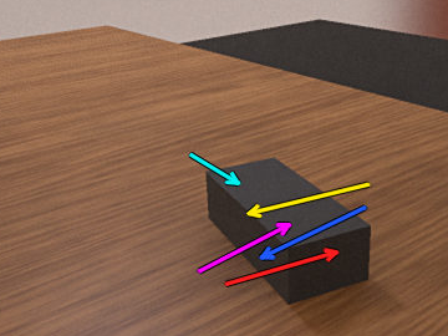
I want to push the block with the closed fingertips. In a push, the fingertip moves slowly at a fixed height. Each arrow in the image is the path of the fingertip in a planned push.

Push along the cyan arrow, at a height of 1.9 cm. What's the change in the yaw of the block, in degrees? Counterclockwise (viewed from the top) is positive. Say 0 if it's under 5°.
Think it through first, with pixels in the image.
The push goes from (191, 155) to (237, 183).
In the image, it goes mostly right.
The center of mass is at (280, 221). Projected to the push's height, it's at (280, 207).
The push's line passes through the center of mass.
Pushing right, through the center of mass, slides it with almost no turn.
Answer: 0
